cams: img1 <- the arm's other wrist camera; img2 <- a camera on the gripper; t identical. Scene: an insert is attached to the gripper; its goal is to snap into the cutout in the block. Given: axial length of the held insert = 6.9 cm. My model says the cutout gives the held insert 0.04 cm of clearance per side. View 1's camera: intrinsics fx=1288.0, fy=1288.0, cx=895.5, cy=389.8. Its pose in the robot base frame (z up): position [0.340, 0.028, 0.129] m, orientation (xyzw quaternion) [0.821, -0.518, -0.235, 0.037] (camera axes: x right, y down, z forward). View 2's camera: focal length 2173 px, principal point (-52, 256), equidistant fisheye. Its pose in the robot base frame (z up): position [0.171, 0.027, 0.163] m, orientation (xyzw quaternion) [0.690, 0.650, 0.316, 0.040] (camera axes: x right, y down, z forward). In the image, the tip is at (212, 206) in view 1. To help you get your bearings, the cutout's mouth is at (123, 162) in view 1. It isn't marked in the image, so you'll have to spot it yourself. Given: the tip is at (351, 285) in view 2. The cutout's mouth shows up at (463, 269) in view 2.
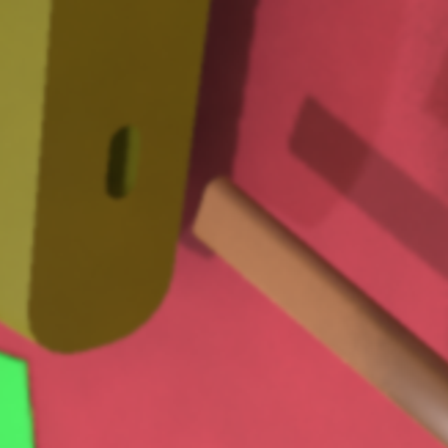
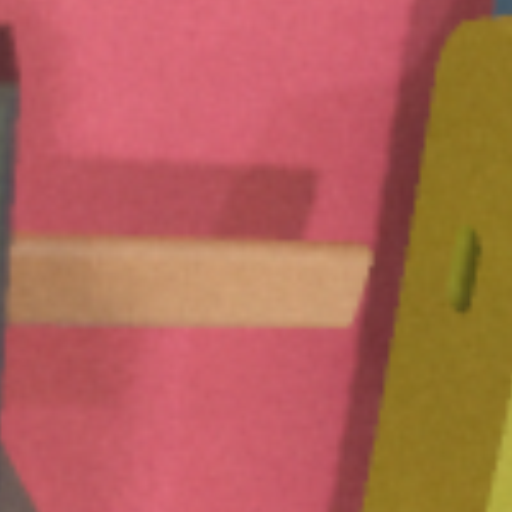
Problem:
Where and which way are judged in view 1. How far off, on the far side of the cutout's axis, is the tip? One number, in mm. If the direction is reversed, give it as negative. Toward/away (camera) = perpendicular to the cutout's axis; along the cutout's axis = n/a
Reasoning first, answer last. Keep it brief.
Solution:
View 1: tip at (212, 206), cutout at (123, 162)
View 2: tip at (351, 285), cutout at (463, 269)
Let g be the gap along the axis, d the offset away from view 1's camera, and s the offset downward in view 1
s ≈ -0.6 mm
In view 1 it looks 9.5 mm out along the axis: 0.75 g + 0.67 d = 9.5
In view 2 it looks -0.5 mm across the axis (down is positive): -0.93 d - 0.37 s = -0.5
Solving: g = 12.0 mm, d = 0.8 mm
Final answer: 0.8
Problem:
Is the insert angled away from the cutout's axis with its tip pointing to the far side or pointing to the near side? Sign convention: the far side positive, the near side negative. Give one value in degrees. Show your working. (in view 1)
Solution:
If it were straight, the insert would be seen about 51° from end-on
It's seen about 58° from end-on
Its rear end leans 58 - 51 = 7° to the far side, so its tip points to the near side
Final answer: -7
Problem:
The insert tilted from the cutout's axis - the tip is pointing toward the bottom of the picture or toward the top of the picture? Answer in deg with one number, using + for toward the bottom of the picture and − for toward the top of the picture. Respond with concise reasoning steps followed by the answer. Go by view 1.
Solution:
Tip at (212, 206)
30 mm back along its center line: (407, 371)
If it were straight, that would be at (425, 326)
The difference has a component of 48.3 px toward the bottom of the picture
At about 9.24 px/mm, that's 48.3 / 9.24 = 5.2 mm
Its rear end leans asin(5.2 / 30) = 10° that way, so its tip points toward the top of the picture
Final answer: -10
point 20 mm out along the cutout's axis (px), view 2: (284, 303)
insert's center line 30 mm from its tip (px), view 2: (72, 280)
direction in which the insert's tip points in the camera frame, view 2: [0.89, 0.02, 0.46]
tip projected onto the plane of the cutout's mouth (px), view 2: (457, 265)
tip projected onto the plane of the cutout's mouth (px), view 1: (130, 160)
